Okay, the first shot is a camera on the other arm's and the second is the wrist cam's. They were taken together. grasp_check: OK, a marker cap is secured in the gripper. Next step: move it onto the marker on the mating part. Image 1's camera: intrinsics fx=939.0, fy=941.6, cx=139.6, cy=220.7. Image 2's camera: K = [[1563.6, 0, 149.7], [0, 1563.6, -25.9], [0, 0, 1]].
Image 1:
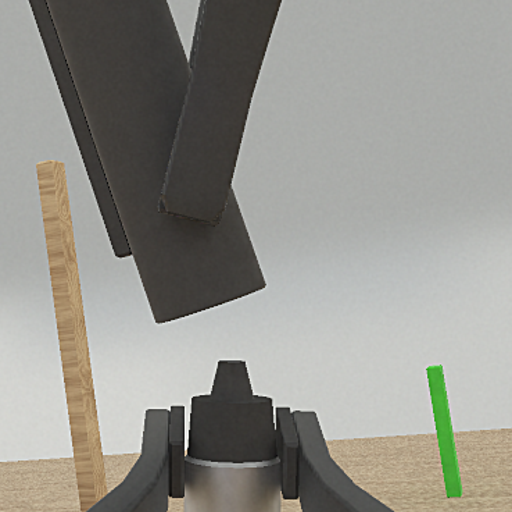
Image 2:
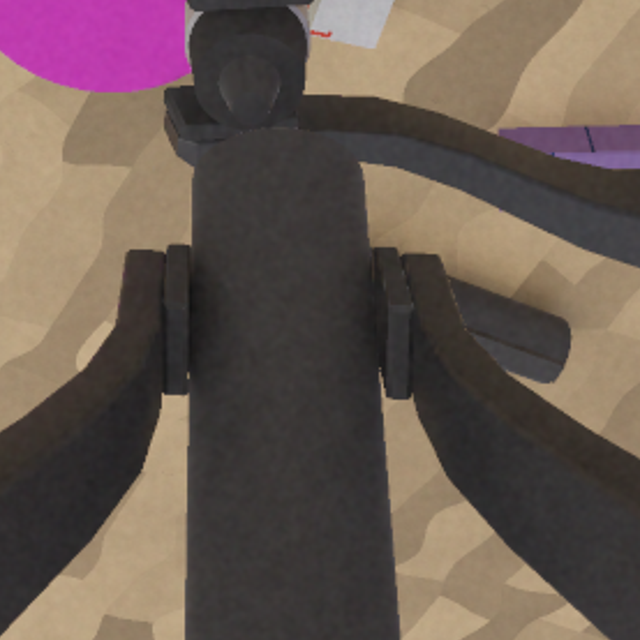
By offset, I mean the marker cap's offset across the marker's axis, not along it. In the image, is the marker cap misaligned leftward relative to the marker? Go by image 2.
No
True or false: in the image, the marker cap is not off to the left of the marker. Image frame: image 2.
True
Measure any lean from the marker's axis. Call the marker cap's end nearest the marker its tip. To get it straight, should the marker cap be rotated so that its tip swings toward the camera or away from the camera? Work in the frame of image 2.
Away from the camera
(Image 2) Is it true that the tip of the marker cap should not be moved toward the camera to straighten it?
Yes
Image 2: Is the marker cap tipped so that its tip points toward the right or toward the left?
Its tip points toward the right.
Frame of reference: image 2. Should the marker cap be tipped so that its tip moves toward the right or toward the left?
Its tip should move toward the left.
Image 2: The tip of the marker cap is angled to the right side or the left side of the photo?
It is angled to the right side.
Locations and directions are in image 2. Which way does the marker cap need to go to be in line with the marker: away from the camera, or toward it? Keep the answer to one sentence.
It needs to go toward the camera.
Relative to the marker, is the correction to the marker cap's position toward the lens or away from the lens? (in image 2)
Toward the lens
